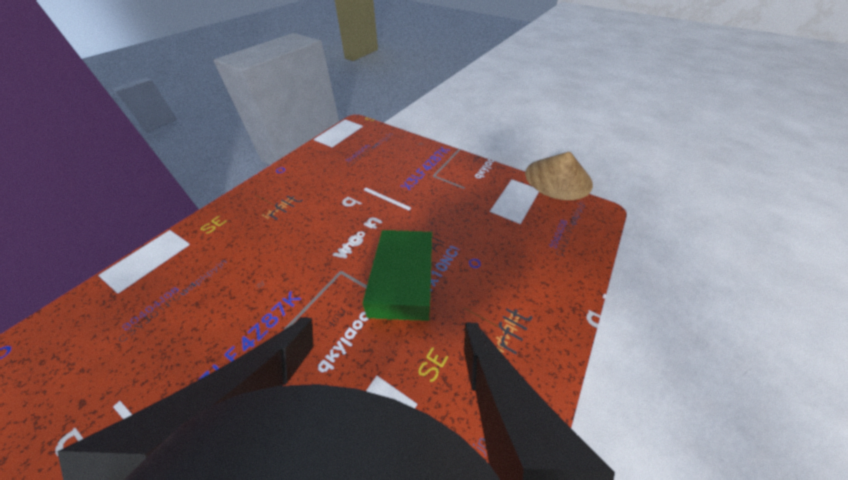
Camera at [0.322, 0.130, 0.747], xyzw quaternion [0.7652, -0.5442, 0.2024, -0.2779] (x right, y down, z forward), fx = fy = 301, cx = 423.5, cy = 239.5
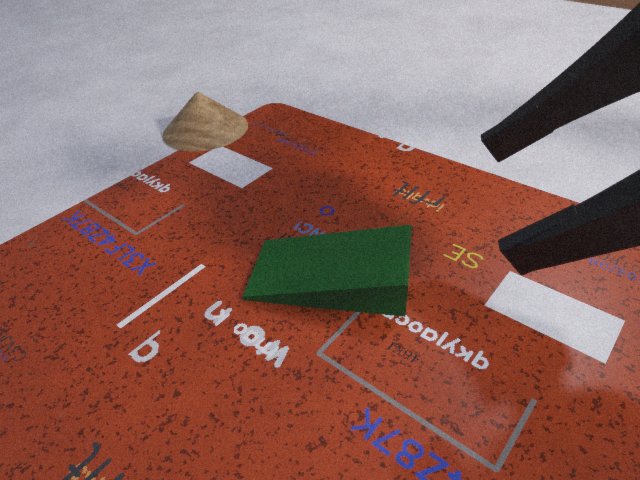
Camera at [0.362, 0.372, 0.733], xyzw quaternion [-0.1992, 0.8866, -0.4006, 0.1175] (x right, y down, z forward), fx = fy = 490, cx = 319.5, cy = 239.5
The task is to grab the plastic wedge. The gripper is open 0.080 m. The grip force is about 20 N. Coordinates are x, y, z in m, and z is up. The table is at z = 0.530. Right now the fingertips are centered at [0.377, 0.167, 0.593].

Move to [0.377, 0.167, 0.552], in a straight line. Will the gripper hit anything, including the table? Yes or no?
No

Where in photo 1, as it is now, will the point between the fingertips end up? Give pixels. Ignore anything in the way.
[393, 360]

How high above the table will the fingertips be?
0.022 m

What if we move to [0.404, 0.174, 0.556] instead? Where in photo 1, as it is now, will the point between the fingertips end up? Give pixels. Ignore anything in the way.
[399, 317]

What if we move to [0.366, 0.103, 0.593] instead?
[506, 402]

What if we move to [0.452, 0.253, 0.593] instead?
[321, 206]
